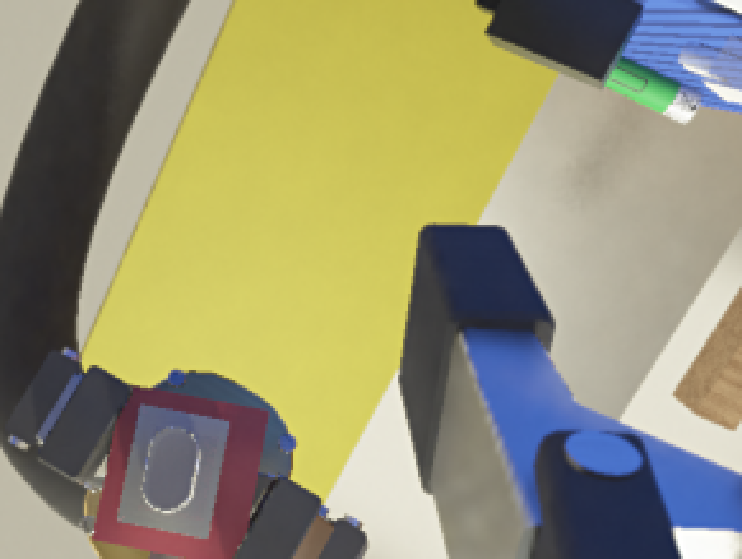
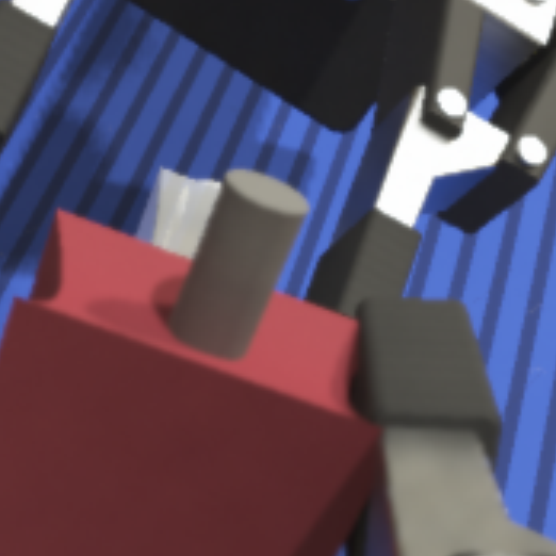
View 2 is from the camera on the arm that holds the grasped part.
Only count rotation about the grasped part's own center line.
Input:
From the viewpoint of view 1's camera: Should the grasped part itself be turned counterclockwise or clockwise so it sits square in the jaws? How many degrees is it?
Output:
clockwise, 19.5°
